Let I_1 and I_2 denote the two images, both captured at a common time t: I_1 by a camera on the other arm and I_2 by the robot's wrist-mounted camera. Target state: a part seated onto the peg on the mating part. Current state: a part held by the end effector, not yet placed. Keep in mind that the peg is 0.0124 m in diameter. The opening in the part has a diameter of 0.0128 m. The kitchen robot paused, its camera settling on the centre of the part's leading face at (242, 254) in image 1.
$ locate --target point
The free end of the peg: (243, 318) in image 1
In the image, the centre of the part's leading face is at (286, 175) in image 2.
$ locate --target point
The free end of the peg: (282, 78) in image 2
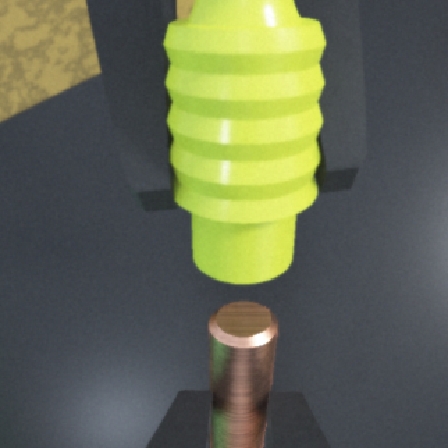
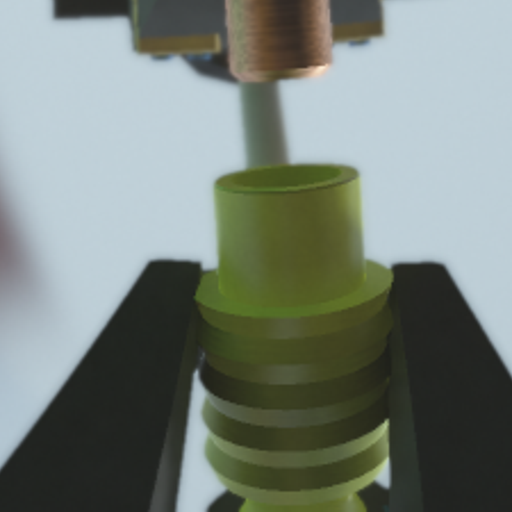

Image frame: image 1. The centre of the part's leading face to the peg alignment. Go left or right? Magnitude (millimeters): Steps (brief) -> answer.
Leading end at (242, 254), peg at (243, 318)
Gap along the axis ≈ 11.3 mm
Pushed straight on, it lands at (241, 304)
Its miss has a component of 3.0 px left
Scale that way ≈ 5.54 px/mm
Offset = 3.0 / 5.54 = 0.5 mm
So: Right, 0.5 mm

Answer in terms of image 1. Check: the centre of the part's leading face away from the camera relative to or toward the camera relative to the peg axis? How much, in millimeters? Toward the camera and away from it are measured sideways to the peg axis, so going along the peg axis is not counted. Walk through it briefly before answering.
Image 1: leading end at (242, 254), peg at (243, 318)
Image 2: leading end at (286, 175), peg at (282, 78)
Let g be the gap along the axis, d the offset away from image 1's camera, and s the offset to the right in image 1
s ≈ -0.5 mm
In image 1 it looks 11.0 mm out along the axis: 0.74 g + 0.67 d = 11.0
In image 2 it looks 11.5 mm out along the axis: 1.0 g + 0.05 d = 11.5
Solving: g = 11.3 mm, d = 3.9 mm
So: Away, 3.9 mm

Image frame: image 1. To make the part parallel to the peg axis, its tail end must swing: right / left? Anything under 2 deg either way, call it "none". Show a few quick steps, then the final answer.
Leading end at (242, 254)
30 mm back along its center line: (244, 82)
If it were straight, that would be at (244, 82)
The difference has a component of 0.5 px right
At about 6.78 px/mm, that's 0.5 / 6.78 = 0.1 mm
Its tail end leans asin(0.1 / 30) = 0° that way
So: none

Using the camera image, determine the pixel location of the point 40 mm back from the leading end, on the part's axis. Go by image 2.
(300, 465)

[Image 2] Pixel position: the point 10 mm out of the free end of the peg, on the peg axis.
(287, 159)

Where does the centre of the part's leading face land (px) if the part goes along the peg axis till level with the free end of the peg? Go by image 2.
(280, 80)
